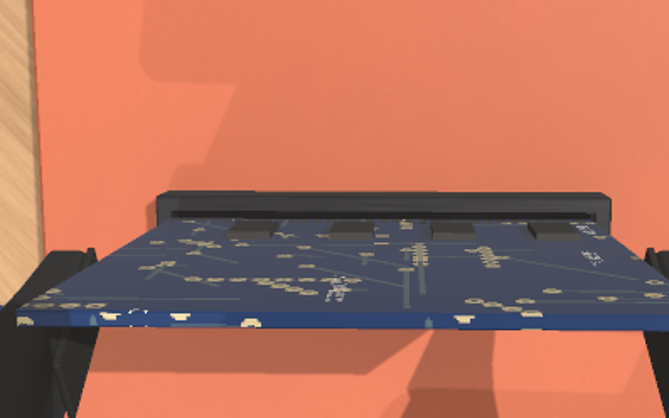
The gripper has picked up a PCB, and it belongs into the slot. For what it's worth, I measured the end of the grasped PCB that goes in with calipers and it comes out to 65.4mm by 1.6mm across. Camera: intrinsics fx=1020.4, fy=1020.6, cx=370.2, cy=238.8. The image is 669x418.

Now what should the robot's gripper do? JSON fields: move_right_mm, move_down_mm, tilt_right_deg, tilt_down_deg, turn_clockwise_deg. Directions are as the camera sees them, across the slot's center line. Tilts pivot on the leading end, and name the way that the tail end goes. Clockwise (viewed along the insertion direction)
{"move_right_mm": 0.3, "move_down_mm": -0.3, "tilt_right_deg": 0, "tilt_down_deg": 0, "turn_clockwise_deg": 0}

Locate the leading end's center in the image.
(379, 224)

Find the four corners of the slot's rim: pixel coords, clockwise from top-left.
(170, 210), (596, 212), (595, 231), (171, 228)

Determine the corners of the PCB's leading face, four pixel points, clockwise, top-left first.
(177, 218), (583, 220), (583, 230), (178, 228)

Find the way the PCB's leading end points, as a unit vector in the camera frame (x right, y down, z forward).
[0.03, -0.16, 0.99]

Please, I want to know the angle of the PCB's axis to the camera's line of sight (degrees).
8 deg

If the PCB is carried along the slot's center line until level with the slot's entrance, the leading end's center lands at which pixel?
(379, 222)

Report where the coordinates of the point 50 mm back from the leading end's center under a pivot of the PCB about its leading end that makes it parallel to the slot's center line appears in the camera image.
(363, 290)

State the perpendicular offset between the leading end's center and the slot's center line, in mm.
0.5 mm
